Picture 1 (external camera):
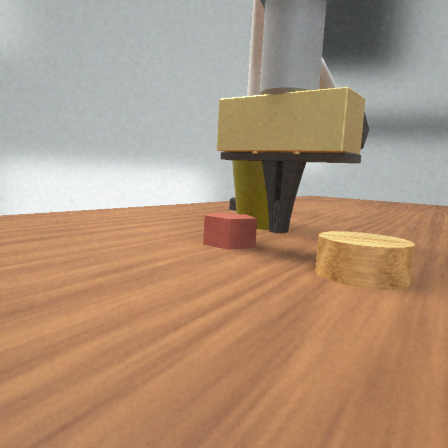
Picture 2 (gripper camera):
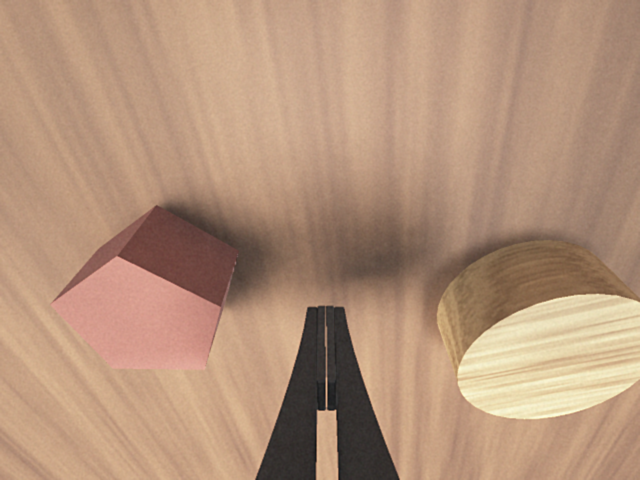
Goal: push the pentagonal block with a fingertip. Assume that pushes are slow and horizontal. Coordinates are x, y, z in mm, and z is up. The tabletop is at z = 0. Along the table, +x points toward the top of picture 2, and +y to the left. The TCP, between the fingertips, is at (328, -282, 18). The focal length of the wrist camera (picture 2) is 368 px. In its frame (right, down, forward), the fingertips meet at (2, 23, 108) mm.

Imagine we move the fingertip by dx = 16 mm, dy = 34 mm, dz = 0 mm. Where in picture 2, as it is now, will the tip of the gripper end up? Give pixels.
(199, 278)

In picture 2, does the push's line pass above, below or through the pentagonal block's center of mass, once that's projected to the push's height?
Above it

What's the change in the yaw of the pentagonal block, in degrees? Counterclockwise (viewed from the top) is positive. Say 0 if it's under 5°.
22
